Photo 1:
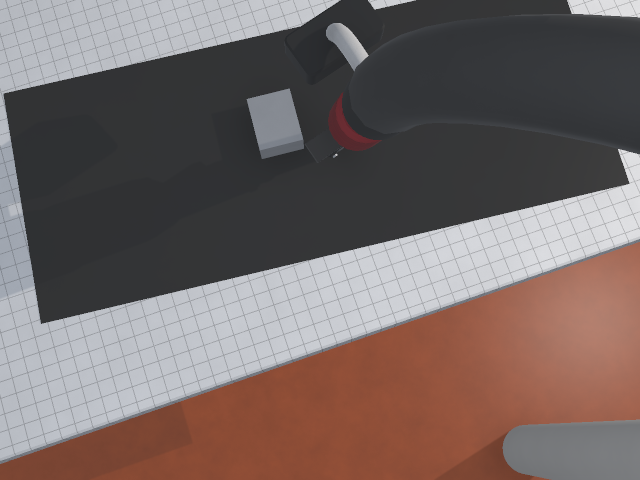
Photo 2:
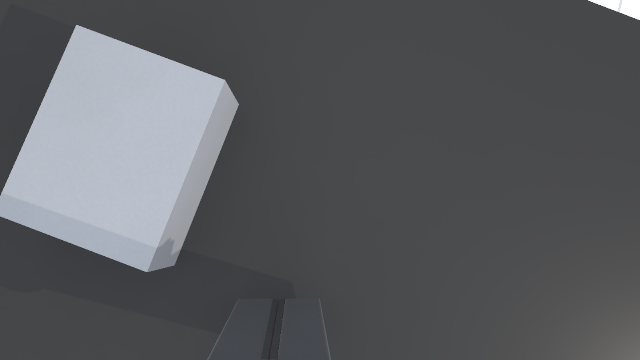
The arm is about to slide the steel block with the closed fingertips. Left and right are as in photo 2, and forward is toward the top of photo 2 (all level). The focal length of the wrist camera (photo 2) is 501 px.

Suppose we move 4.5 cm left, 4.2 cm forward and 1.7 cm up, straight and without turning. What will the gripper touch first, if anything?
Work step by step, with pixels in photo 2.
Path of the gripper's tip: [279, 322] to [93, 162]
Height above the table: 0.5 cm to 2.2 cm
After 2.4 cm, a finger hits the steel block at [170, 243].
Answer: The steel block
